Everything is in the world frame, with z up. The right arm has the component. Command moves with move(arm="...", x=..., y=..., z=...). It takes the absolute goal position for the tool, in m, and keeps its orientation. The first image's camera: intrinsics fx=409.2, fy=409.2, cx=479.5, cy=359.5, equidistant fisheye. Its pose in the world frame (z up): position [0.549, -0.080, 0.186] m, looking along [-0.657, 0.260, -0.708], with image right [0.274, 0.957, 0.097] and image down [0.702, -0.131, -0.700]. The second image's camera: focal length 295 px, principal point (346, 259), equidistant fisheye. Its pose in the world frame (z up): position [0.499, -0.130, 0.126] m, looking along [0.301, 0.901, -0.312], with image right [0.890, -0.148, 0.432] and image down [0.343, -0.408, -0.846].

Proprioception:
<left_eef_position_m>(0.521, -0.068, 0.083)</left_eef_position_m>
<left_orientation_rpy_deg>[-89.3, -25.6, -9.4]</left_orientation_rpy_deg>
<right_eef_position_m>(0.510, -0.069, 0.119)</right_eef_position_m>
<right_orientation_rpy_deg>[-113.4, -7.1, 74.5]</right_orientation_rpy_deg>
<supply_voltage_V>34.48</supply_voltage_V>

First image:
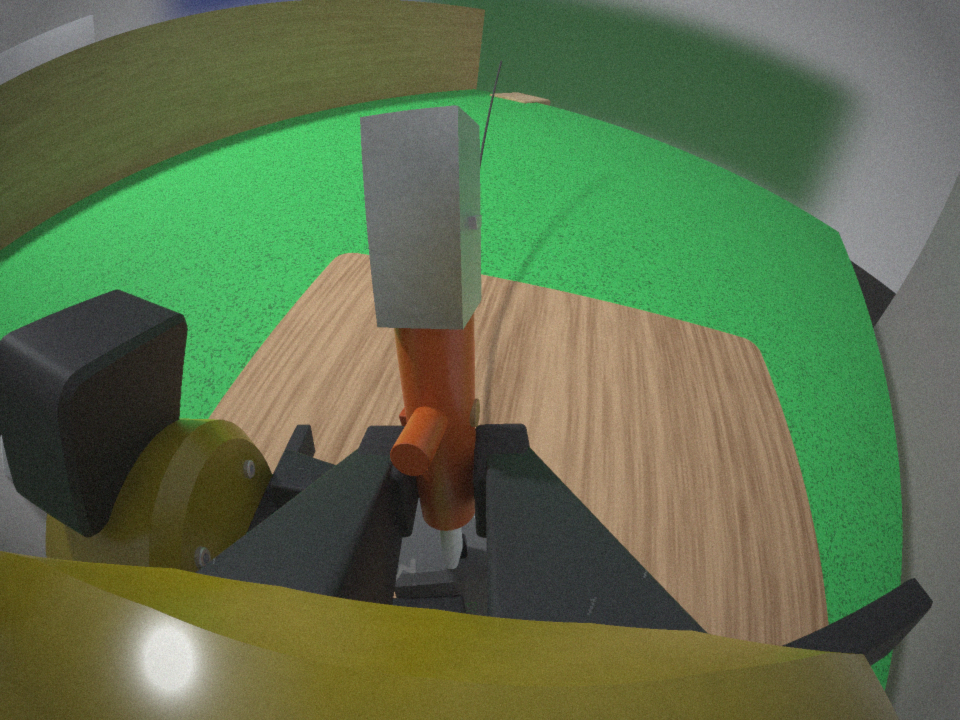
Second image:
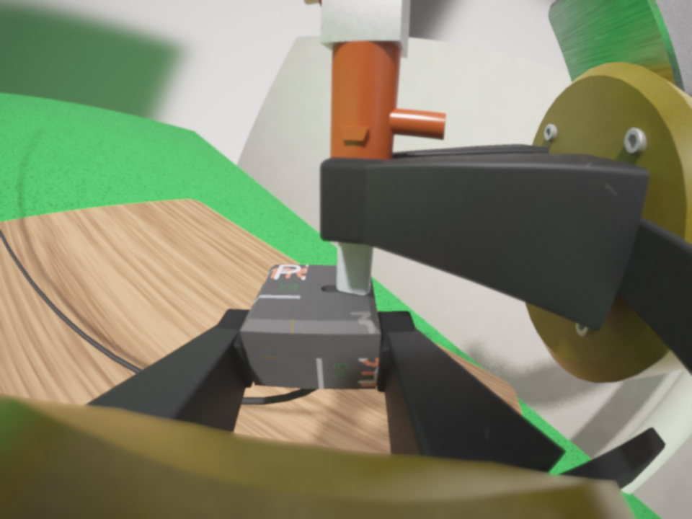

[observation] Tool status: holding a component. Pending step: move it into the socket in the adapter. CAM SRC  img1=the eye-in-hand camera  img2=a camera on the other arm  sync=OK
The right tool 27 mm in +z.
move(arm="right", x=0.510, y=-0.069, z=0.146)

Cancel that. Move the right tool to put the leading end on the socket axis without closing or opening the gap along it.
move(arm="right", x=0.507, y=-0.067, z=0.118)
